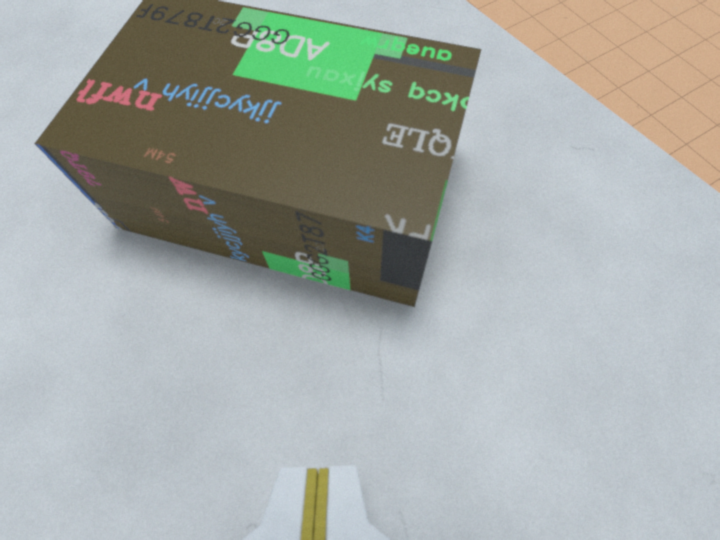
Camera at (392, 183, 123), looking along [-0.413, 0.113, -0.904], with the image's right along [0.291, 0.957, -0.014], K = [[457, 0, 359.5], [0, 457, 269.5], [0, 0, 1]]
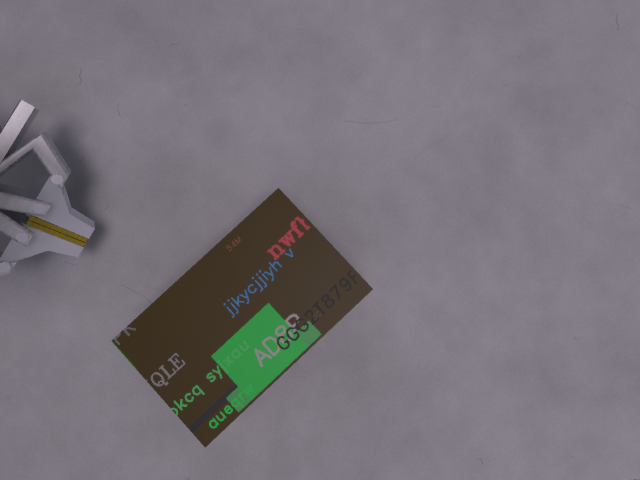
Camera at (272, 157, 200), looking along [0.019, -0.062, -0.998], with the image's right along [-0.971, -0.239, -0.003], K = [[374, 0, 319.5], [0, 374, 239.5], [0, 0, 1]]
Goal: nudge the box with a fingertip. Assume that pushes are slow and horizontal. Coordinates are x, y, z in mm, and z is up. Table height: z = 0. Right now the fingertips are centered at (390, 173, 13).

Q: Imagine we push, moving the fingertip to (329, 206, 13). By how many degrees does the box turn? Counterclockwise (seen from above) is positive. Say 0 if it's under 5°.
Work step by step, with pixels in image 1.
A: The push goes from (321, 494) to (379, 224).
In image 1, it goes mostly up.
The center of mass is at (282, 146). Projected to the push's height, it's at (286, 162).
The push's line passes right of the center of mass.
Pushing up, right of the center of mass, turns it counterclockwise.
Answer: 17
